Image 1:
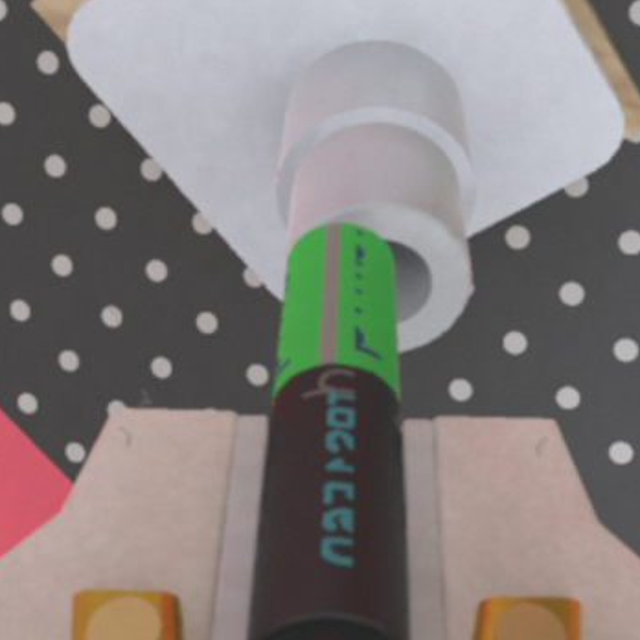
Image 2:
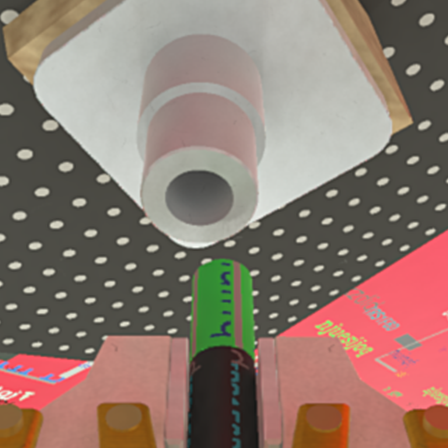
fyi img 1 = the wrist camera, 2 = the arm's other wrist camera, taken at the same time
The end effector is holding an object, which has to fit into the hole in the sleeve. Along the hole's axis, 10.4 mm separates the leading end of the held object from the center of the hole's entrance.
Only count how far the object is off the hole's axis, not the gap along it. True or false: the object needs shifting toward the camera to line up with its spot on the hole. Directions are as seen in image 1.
False
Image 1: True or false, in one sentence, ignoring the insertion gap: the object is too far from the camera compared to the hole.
False, it is not too far from the camera.
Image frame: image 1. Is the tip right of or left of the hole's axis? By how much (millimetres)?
left, 3.8 mm
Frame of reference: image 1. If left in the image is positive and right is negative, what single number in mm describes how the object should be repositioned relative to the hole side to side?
-3.8 mm
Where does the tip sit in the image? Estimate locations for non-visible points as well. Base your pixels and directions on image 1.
(341, 265)
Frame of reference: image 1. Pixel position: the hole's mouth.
(377, 284)
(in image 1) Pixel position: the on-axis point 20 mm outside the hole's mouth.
(379, 409)
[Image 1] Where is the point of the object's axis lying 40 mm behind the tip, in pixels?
(329, 616)
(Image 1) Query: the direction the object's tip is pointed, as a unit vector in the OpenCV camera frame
[-0.02, -0.55, 0.84]
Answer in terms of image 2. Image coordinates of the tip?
(222, 280)
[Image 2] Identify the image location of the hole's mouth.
(199, 198)
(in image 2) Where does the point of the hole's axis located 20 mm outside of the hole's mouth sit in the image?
(197, 274)
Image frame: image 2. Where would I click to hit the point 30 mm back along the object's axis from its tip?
(222, 415)
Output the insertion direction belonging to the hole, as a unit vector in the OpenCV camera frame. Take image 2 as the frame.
[-0.01, -0.71, 0.70]
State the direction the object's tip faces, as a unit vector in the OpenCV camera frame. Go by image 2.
[-0.01, -0.71, 0.70]
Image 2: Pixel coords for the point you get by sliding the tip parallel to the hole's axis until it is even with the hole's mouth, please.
(222, 242)
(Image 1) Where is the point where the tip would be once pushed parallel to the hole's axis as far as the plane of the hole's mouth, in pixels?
(343, 207)
